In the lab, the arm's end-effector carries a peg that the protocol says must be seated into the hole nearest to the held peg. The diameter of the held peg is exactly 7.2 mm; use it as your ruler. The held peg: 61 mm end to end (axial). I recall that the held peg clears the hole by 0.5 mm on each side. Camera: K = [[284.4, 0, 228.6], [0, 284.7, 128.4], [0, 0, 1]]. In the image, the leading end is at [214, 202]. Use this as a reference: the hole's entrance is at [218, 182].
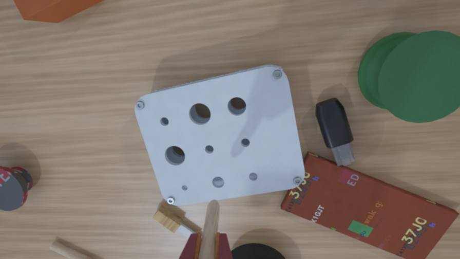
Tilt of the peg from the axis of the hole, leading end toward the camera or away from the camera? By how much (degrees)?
away, 2°

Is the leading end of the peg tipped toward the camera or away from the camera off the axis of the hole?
away

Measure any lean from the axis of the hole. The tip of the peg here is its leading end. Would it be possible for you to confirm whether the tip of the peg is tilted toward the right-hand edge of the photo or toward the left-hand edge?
It is tilted toward the left-hand edge.

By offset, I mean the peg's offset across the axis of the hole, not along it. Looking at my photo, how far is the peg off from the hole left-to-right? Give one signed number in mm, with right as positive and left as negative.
+1.6 mm

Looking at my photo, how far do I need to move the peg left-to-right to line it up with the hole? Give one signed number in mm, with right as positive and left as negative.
-1.6 mm

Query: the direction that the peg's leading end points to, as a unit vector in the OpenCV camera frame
[0.02, -0.28, 0.96]

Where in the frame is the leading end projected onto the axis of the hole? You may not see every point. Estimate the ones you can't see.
[211, 202]

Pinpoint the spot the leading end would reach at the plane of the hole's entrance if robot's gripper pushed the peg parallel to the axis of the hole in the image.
[220, 182]
